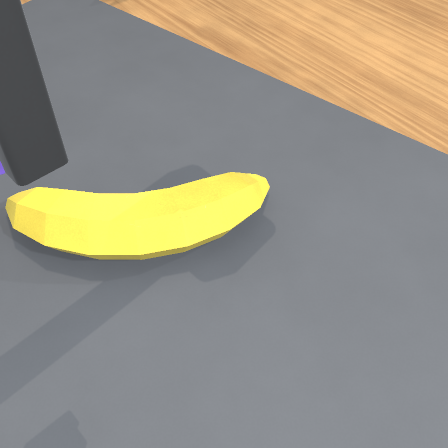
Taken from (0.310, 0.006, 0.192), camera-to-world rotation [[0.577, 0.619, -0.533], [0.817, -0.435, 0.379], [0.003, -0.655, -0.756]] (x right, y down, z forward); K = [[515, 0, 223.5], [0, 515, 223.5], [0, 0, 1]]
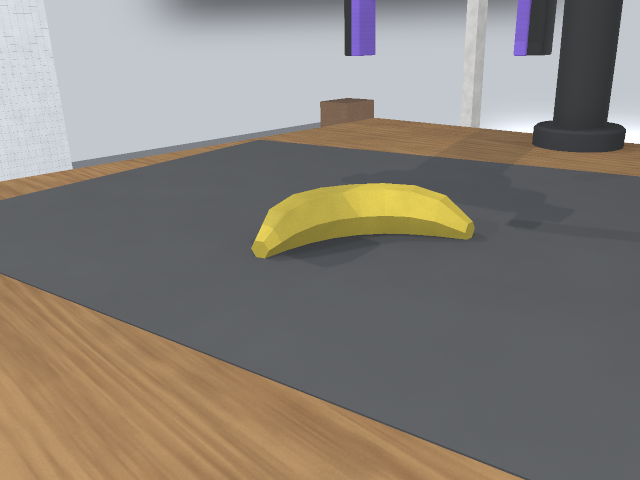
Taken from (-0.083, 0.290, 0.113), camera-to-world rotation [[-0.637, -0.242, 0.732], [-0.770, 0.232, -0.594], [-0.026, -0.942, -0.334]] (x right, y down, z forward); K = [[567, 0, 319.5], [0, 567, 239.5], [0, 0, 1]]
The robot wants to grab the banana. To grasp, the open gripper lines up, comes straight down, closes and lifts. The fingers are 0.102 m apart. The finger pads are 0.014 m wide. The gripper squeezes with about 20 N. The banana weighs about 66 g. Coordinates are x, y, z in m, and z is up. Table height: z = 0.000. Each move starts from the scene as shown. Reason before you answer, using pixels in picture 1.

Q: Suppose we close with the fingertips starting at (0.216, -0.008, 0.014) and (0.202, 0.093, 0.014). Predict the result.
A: Open fingertips: (33, 408) and (242, 251)
Their height above the table: 0.014 m
Way in: clear.
Between the pads: nothing. They close 0.009 m to the side of it.
Answer: The fingers miss it, and close on air.

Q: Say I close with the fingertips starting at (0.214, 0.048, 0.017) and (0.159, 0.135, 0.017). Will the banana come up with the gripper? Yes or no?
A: Open fingertips: (169, 318) and (259, 156)
Their height above the table: 0.017 m
Way in: clear.
The fingers overlap it by 0.010 m from their tips.
They meet a corner or a slope.
That's too steep for friction to hold.
Answer: No
